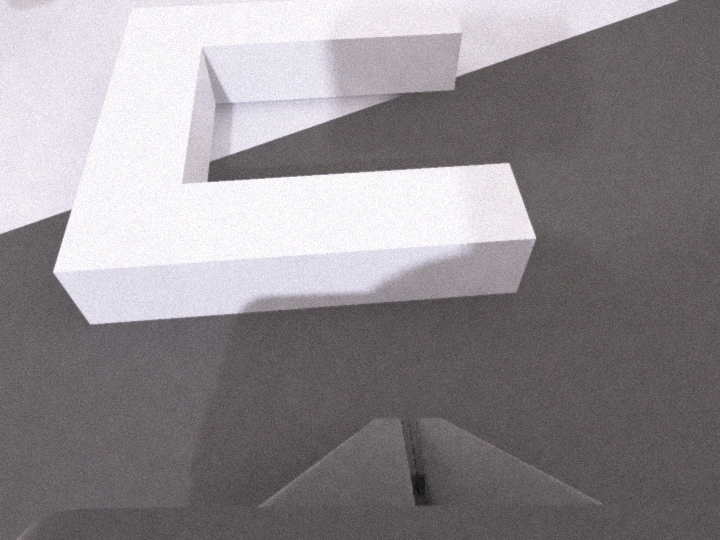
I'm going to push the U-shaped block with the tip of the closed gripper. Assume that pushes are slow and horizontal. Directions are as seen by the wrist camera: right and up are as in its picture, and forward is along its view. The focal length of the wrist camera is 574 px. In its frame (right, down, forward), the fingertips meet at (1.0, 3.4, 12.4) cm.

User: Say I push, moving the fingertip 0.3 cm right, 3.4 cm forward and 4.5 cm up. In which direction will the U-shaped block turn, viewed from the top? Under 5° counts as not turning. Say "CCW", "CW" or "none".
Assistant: CCW
